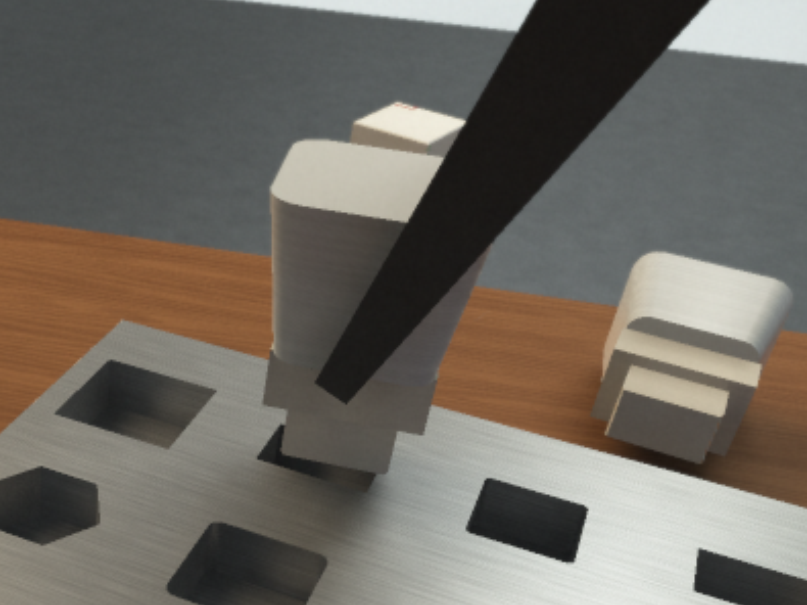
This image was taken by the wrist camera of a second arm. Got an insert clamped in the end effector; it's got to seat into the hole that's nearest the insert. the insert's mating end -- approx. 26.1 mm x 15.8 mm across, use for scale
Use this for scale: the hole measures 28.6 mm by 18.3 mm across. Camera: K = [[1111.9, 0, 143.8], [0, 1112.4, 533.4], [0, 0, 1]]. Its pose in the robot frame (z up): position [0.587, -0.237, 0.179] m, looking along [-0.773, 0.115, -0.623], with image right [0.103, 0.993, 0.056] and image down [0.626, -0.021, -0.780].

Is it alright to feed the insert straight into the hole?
No. Roll the insert 10 degrees clockwise, as seen from its tail end. Move the insert 3.3 mm to the left. Then push it straight in.

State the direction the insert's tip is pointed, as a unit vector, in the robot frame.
[0.01, -0.01, -1.00]

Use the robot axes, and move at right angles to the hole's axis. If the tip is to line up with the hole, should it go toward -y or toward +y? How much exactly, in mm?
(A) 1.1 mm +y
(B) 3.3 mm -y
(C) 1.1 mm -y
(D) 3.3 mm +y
B

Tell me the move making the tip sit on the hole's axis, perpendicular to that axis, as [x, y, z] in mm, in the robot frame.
[-0.8, -3.3, 0.0]

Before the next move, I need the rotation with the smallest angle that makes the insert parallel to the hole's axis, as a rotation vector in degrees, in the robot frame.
[0, 1, 0]

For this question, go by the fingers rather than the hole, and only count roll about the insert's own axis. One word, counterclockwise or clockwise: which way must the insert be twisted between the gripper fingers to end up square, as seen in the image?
clockwise
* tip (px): (337, 448)
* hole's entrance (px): (321, 457)
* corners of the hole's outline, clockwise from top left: (280, 423), (386, 455), (366, 492), (255, 458)
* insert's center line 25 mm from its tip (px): (355, 359)
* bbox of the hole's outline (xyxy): [255, 423, 386, 492]
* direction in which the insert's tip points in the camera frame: [-0.06, 0.79, 0.61]
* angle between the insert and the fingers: 22 degrees
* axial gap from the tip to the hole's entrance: 3.0 mm
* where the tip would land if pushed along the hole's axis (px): (335, 458)
